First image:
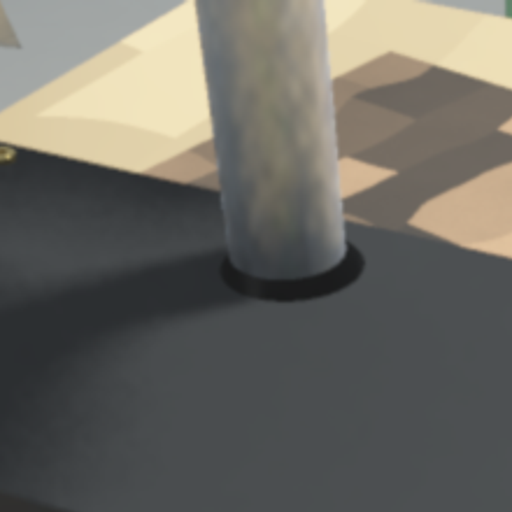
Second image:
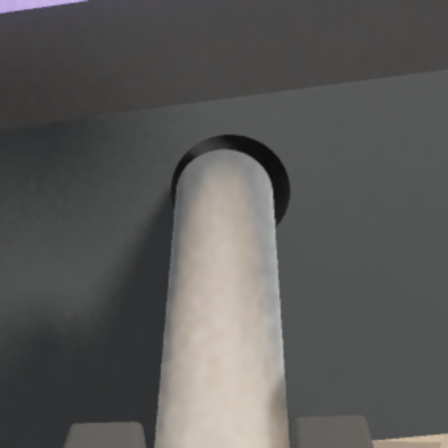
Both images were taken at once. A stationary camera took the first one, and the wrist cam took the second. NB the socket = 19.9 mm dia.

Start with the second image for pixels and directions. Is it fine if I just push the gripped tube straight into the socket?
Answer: Yes. It's lined up and straight, so slide it straight in.
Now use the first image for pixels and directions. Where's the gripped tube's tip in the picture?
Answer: (287, 251)
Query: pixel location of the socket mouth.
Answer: (292, 266)
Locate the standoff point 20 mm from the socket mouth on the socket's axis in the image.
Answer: (276, 119)
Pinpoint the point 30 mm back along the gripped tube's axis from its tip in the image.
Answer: (261, 22)
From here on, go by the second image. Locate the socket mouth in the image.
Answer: (230, 193)
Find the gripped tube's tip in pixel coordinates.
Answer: (224, 196)
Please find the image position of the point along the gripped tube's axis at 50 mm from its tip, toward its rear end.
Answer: (222, 396)
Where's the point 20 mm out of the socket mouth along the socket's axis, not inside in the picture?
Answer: (230, 259)
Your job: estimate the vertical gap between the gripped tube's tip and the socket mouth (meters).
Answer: 0.002 m
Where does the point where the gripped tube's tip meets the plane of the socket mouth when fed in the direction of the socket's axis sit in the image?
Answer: (224, 191)
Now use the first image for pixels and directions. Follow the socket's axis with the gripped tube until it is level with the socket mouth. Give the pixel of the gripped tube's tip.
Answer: (288, 263)
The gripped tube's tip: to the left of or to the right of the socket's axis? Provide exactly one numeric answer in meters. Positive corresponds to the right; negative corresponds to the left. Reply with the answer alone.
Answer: 0.000
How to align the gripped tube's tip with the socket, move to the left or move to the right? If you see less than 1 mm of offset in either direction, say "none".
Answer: none
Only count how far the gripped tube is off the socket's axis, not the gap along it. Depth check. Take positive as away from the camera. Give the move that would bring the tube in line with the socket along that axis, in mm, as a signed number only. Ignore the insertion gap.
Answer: -1
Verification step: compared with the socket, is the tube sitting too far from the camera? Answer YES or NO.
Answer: YES
